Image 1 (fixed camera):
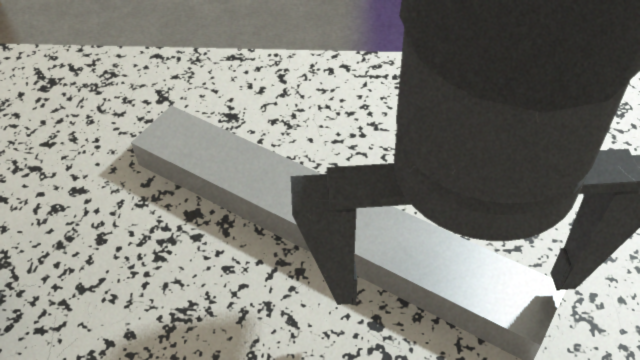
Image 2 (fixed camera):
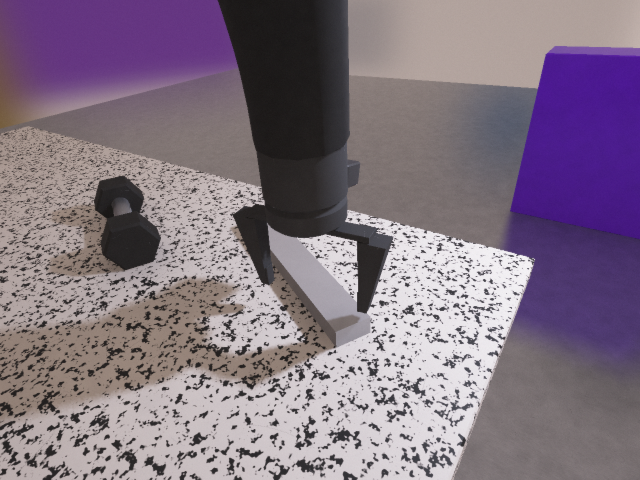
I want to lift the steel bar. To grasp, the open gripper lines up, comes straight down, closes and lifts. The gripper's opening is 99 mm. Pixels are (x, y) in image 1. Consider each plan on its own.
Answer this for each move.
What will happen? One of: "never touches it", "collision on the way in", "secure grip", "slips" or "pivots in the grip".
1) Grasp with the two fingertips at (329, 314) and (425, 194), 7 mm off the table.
pivots in the grip
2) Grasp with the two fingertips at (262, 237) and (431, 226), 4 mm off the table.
slips
